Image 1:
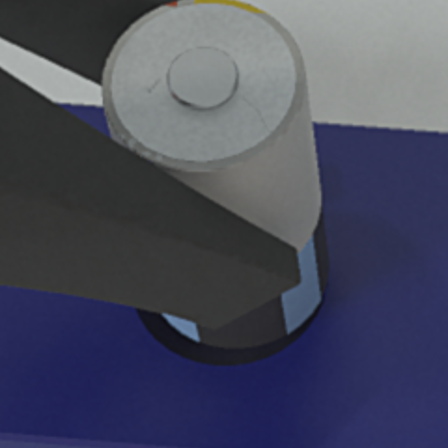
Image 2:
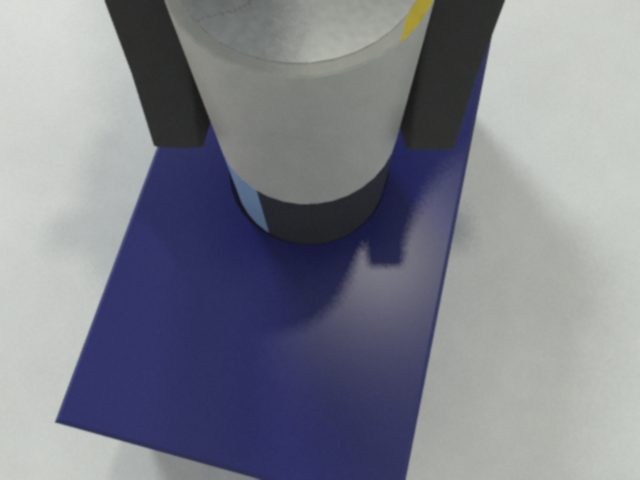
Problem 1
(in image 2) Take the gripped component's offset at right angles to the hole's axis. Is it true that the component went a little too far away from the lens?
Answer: No
